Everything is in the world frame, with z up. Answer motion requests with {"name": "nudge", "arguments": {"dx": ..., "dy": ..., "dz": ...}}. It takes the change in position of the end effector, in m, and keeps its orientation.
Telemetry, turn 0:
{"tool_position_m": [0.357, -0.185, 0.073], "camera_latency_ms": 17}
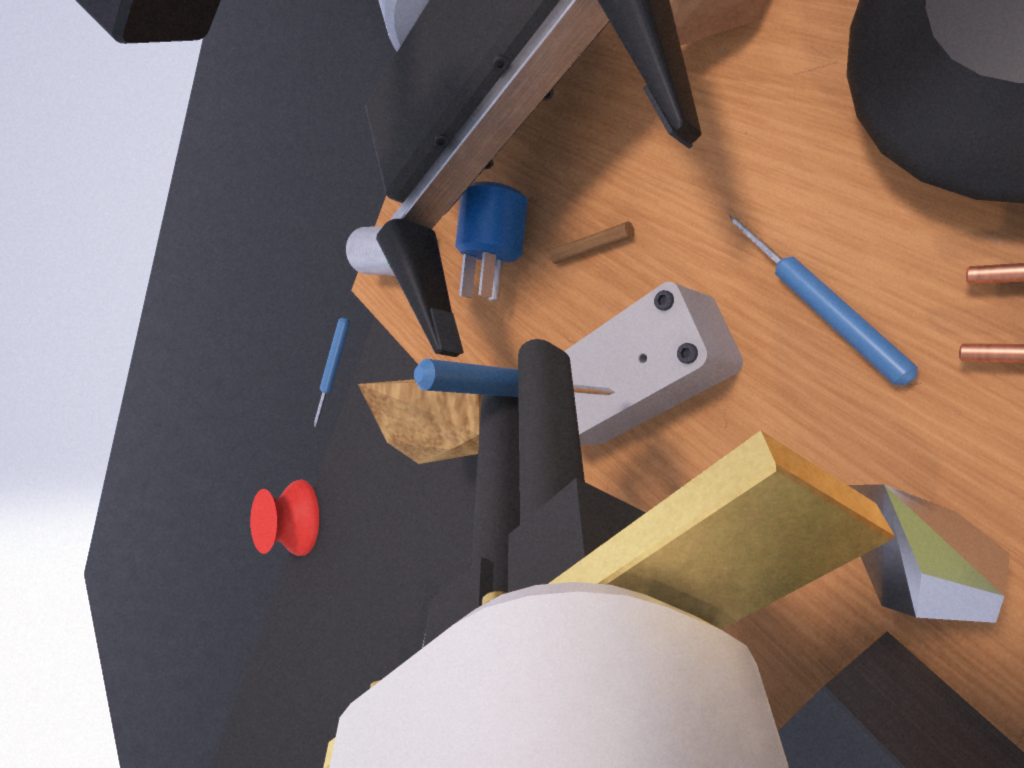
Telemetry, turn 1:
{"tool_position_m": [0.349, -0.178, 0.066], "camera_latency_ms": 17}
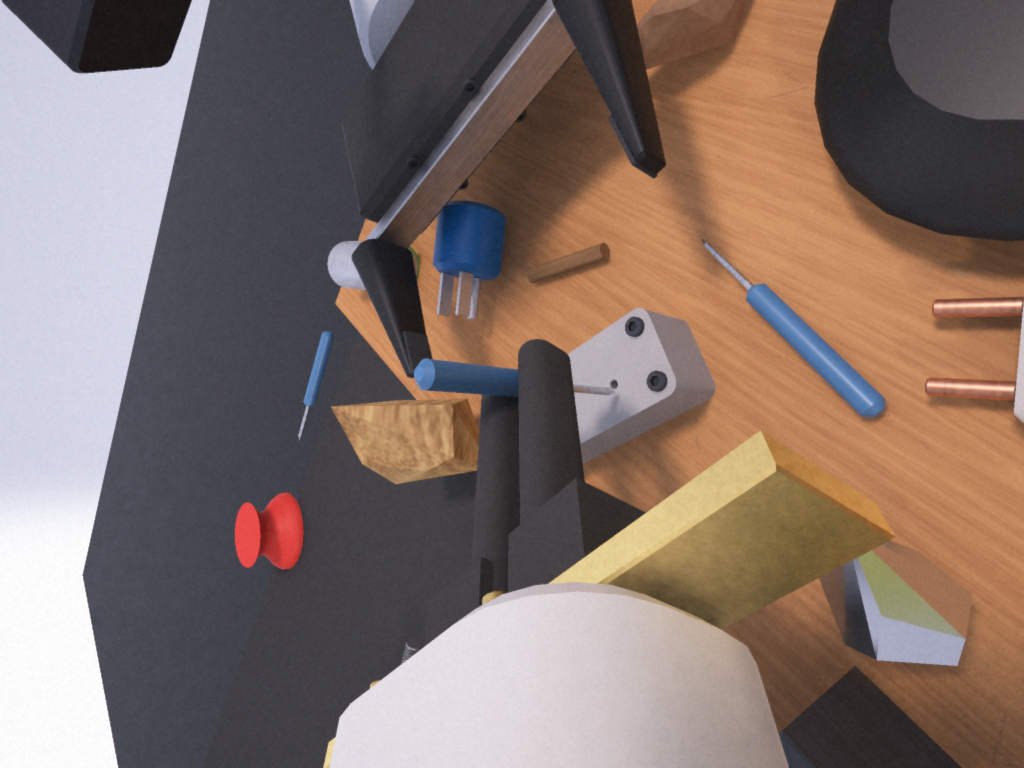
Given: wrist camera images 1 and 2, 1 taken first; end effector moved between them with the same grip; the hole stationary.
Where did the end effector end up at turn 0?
[0.357, -0.185, 0.073]
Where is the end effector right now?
[0.349, -0.178, 0.066]
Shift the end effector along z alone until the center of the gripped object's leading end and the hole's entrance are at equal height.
{"name": "nudge", "arguments": {"dx": 0.000, "dy": 0.000, "dz": -0.002}}
